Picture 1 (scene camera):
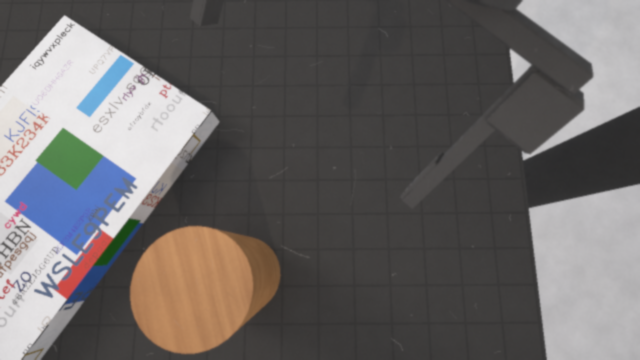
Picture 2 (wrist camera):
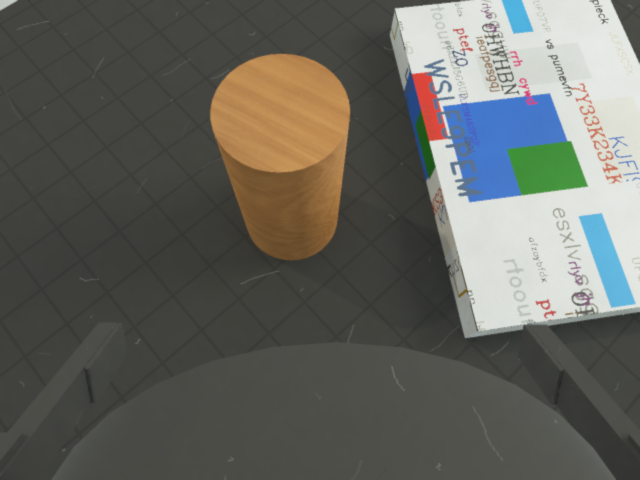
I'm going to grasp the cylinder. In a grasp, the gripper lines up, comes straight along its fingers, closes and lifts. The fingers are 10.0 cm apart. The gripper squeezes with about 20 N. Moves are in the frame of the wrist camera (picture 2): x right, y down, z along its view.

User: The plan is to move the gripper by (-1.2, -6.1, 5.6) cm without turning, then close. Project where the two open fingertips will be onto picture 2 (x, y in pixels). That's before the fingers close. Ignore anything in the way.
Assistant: (152, 142) and (425, 145)

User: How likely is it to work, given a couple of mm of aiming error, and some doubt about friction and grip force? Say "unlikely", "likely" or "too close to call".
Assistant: likely

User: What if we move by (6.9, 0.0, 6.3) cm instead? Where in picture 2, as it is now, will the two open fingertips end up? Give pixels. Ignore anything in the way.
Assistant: (371, 305) and (632, 306)

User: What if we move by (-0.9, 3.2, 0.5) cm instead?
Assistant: (97, 459) and (478, 459)

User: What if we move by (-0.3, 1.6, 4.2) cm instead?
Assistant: (165, 361) and (460, 362)

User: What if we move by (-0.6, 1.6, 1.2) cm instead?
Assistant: (121, 386) and (482, 388)

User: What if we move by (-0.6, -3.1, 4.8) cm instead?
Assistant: (163, 223) and (447, 225)

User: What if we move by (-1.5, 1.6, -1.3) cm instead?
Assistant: (36, 421) and (477, 422)
